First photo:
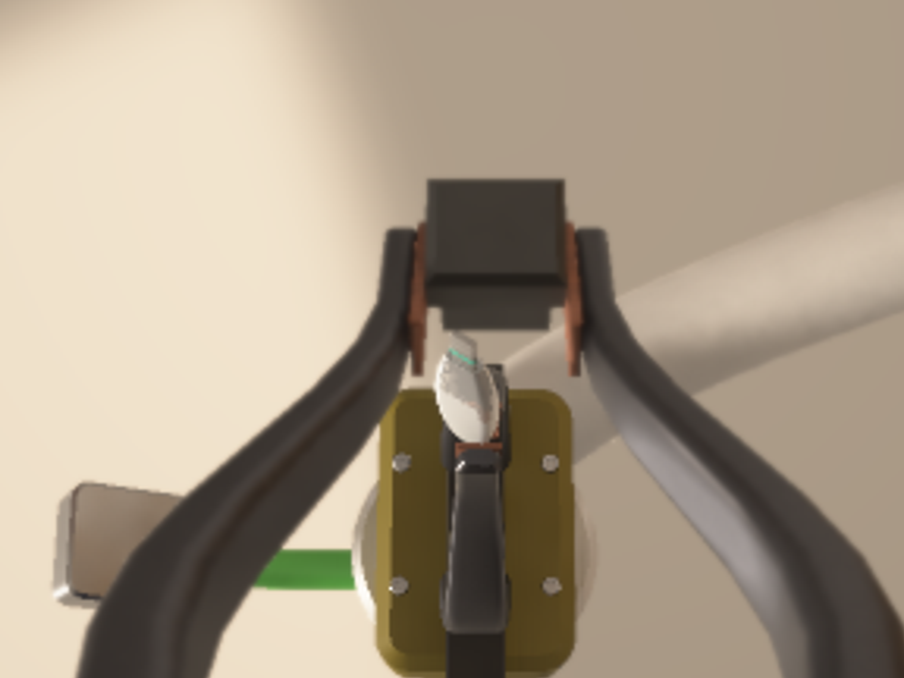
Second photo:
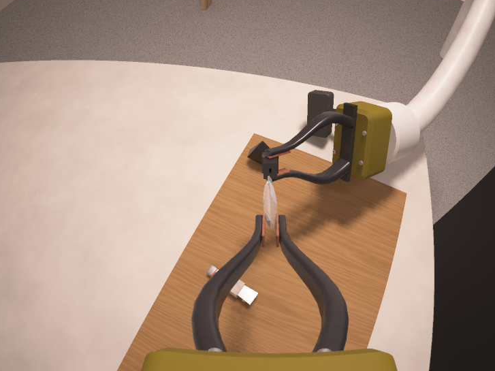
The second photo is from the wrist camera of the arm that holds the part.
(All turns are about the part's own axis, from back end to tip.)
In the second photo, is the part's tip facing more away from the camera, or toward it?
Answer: away

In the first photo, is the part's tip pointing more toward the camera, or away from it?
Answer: toward

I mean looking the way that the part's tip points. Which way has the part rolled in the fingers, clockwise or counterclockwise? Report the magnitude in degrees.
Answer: 32° counterclockwise
